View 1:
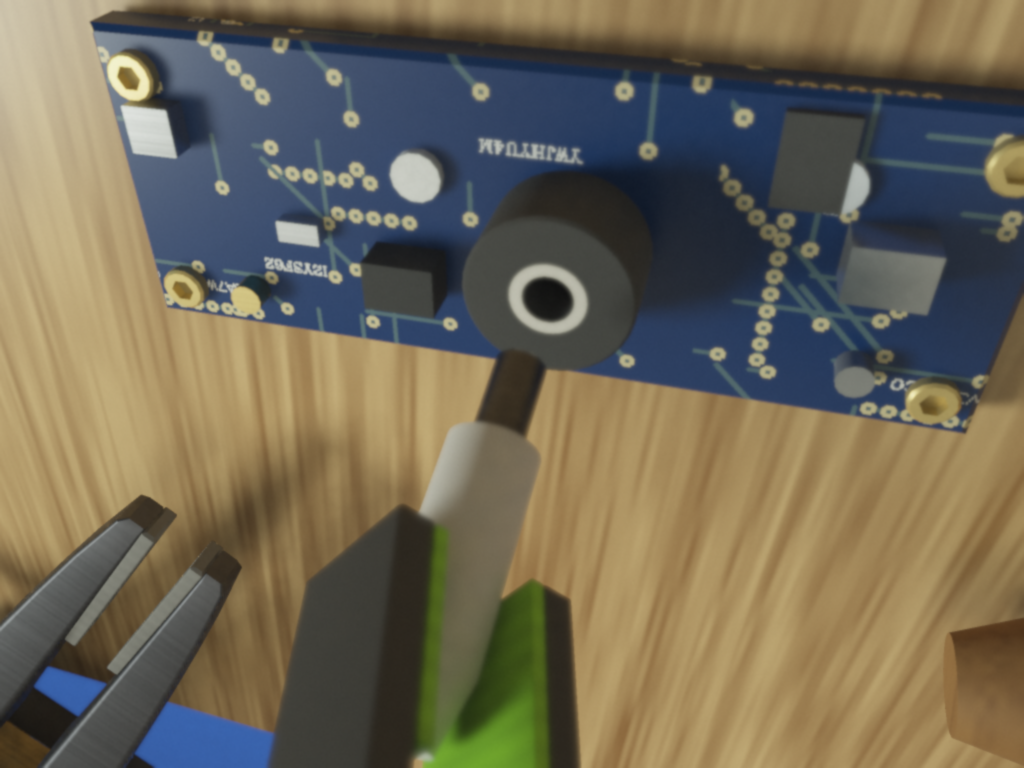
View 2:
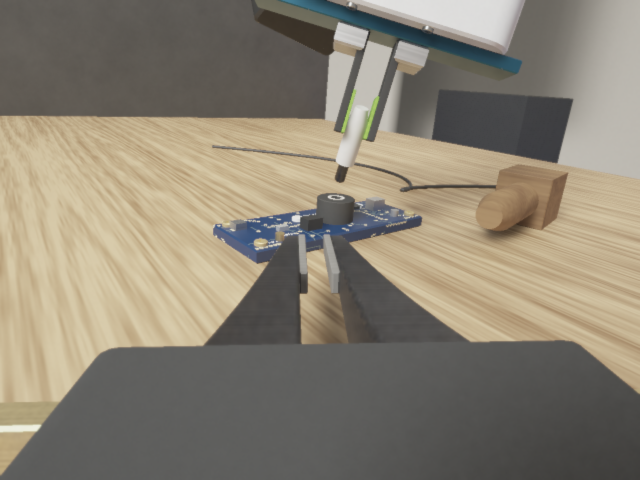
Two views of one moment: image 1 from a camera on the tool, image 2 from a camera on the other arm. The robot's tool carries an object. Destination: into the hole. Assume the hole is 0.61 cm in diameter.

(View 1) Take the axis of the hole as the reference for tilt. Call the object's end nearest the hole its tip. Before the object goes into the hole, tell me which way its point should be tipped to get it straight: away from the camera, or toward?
Away
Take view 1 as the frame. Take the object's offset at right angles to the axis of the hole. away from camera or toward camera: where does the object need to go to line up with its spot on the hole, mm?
toward camera, 1.8 mm
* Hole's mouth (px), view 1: [547, 299]
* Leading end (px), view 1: [523, 359]
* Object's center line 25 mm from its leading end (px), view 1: [451, 580]
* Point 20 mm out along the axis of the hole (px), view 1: [500, 410]
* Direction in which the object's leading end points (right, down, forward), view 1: [0.27, -0.81, 0.51]
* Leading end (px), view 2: [338, 181]
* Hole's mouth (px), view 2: [336, 197]
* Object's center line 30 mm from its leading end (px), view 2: [355, 127]
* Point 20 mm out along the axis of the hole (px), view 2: [339, 159]
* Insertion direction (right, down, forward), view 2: [-0.07, 0.94, 0.34]
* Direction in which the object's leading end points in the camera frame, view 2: [-0.25, 0.78, 0.57]
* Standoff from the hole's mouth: 9.3 mm
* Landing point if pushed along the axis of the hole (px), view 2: [337, 198]
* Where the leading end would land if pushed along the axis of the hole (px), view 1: [543, 312]
